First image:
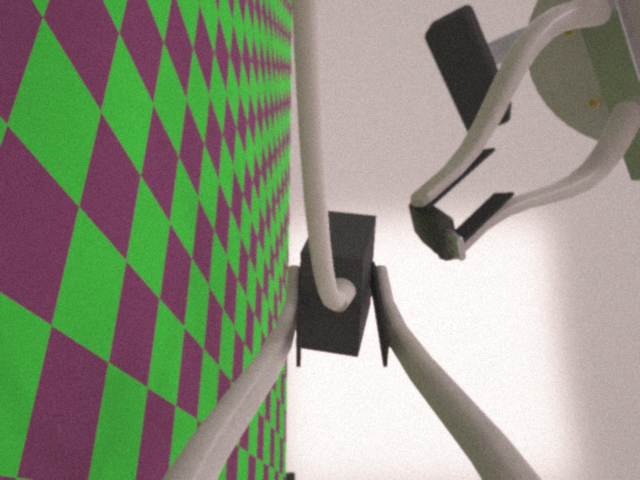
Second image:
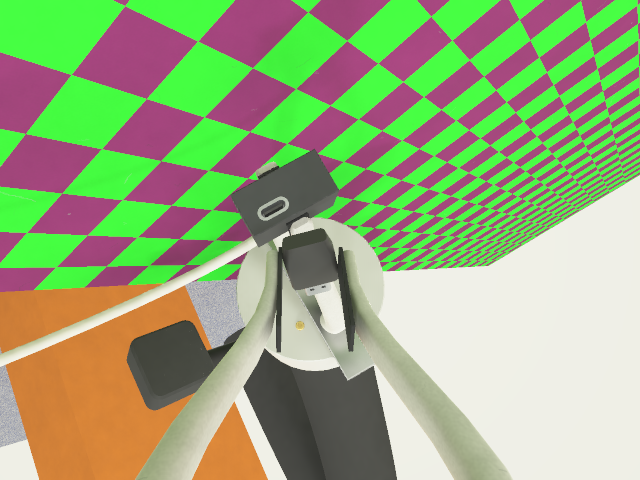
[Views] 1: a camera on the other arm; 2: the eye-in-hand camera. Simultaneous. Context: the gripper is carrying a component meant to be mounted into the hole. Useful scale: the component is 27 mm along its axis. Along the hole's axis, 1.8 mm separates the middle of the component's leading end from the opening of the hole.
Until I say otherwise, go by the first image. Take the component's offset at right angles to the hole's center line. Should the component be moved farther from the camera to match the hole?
Yes
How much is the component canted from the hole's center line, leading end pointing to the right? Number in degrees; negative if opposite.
31
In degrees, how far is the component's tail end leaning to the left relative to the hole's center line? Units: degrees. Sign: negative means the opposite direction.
31
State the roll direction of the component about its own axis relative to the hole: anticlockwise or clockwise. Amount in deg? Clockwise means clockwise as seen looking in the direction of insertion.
17 deg clockwise
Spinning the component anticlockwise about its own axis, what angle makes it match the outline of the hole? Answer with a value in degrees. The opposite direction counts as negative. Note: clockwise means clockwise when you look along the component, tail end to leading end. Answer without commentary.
17
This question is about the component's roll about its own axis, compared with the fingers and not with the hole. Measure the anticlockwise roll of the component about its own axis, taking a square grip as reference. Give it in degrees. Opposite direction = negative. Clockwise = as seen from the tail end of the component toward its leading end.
10
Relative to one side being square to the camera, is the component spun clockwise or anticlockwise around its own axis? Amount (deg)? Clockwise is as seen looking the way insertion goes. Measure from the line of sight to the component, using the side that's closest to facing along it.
34 deg anticlockwise
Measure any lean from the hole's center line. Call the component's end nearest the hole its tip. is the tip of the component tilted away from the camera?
no
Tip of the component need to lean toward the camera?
No
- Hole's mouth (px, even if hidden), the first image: (357, 243)
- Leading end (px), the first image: (461, 249)
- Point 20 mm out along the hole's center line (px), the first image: (367, 214)
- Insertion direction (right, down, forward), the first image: [-0.23, 0.48, -0.85]
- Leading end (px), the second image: (318, 290)
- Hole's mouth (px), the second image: (273, 208)
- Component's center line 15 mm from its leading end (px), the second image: (311, 263)
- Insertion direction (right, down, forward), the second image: [-0.05, 0.14, 0.99]
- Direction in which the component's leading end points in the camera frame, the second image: [0.15, 0.60, 0.78]
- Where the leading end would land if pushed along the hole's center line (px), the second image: (318, 290)
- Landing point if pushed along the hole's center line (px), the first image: (461, 253)
